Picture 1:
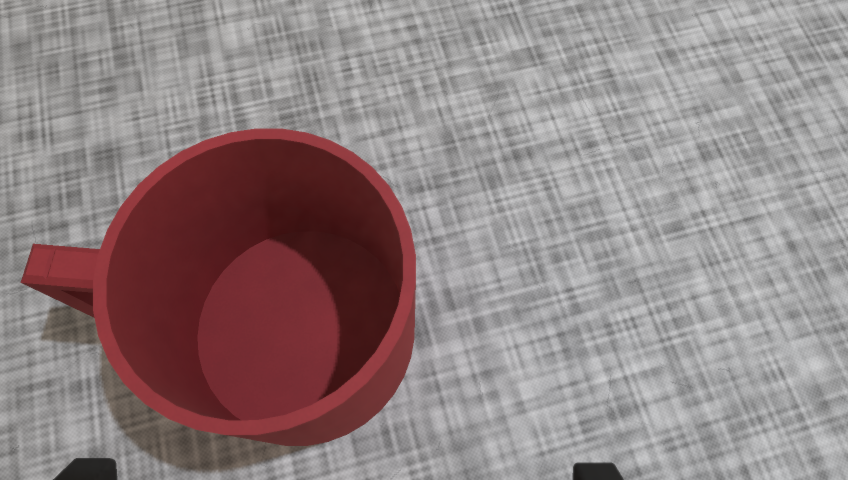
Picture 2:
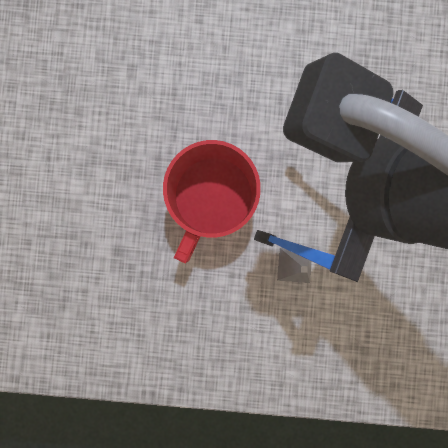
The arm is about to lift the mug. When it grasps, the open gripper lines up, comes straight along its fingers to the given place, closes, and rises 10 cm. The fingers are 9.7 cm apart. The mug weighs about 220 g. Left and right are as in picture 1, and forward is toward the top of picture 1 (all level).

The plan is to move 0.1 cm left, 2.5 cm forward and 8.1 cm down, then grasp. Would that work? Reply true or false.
false
